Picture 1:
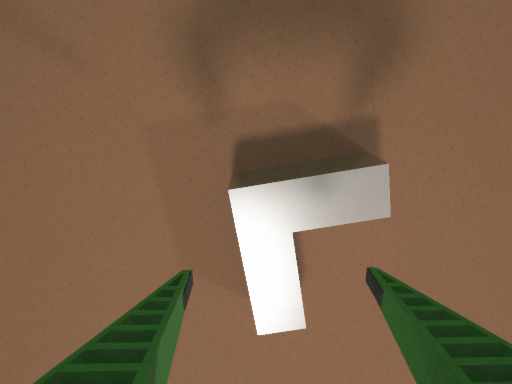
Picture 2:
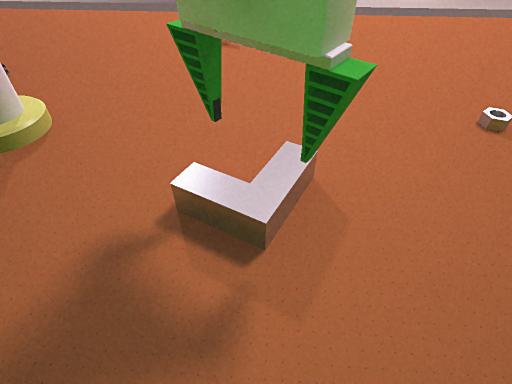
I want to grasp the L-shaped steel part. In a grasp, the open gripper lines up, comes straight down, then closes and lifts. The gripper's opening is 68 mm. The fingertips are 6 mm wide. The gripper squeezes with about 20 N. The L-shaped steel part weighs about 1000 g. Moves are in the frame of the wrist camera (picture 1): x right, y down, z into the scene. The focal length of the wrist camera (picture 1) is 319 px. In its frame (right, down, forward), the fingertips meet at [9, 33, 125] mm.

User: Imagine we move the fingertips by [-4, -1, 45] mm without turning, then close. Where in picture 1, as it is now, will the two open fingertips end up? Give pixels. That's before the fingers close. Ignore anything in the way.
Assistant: [202, 253] and [330, 251]

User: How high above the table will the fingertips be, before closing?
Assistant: 36 mm

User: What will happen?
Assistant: The fingers miss it, and close on air.

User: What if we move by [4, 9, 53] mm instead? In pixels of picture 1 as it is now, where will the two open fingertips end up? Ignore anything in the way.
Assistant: [219, 267] and [341, 265]

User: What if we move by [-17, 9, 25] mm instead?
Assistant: [168, 281] and [312, 279]

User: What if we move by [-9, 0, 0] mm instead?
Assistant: [170, 276] and [344, 274]

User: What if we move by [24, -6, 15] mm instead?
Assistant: [255, 252] and [409, 250]

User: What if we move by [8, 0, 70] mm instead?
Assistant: [229, 246] and [340, 244]

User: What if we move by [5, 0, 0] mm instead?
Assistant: [205, 276] and [378, 274]

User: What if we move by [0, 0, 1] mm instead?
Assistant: [193, 276] and [365, 273]

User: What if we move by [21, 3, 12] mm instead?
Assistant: [246, 276] and [404, 274]
